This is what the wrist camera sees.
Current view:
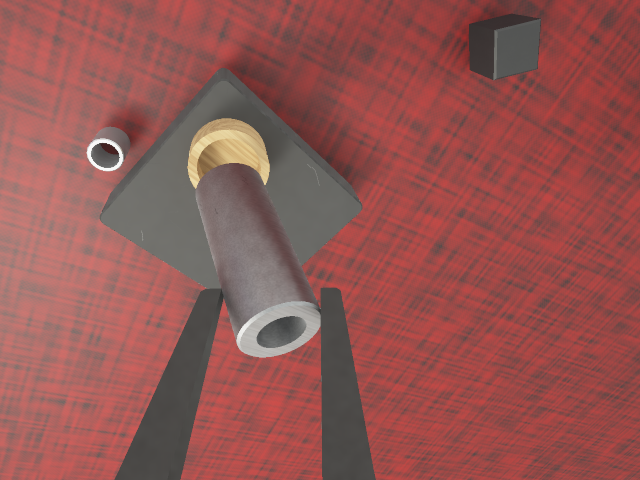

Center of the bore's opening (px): (229, 169)
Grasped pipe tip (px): (230, 191)
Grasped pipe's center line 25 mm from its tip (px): (246, 235)
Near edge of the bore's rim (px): (228, 138)
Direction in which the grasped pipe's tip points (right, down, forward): [-0.35, -0.69, 0.64]
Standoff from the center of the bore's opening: 23 mm
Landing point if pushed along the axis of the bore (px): (229, 168)
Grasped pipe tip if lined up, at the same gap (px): (230, 191)
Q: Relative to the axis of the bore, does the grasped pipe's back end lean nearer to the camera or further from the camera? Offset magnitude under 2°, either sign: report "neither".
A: Further
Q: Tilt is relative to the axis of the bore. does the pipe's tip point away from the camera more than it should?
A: no
